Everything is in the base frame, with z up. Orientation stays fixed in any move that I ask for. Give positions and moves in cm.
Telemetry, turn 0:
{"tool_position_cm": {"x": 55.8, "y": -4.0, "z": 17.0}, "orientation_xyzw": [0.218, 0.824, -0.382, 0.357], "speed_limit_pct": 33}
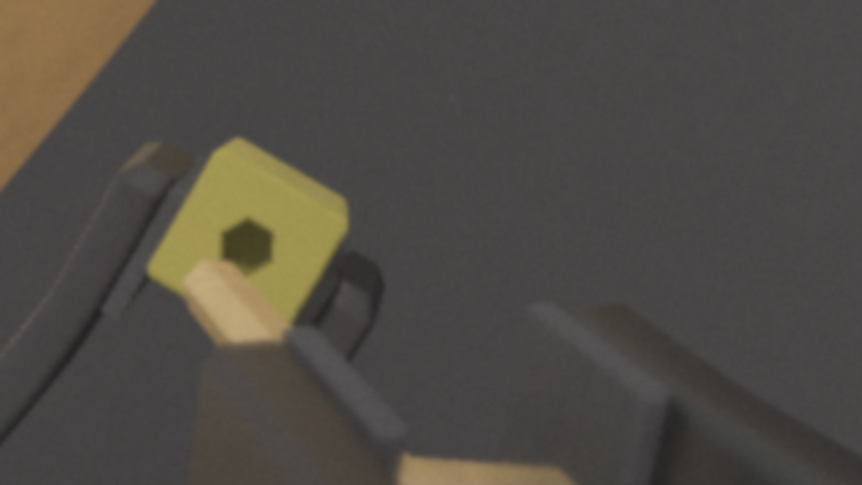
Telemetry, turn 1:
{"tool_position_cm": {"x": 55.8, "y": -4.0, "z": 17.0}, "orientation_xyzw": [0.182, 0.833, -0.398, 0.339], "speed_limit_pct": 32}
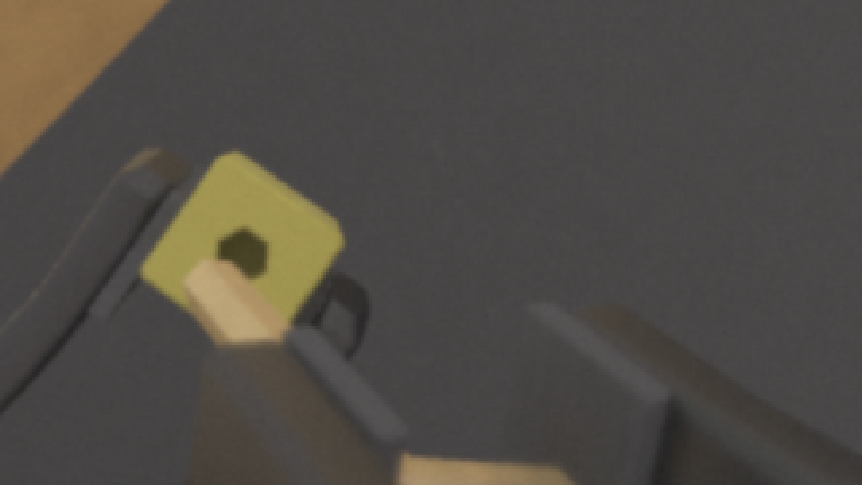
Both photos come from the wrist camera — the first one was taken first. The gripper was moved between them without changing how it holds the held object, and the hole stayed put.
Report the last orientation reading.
[0.182, 0.833, -0.398, 0.339]

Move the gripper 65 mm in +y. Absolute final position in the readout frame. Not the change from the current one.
{"x": 55.8, "y": 2.5, "z": 17.0}
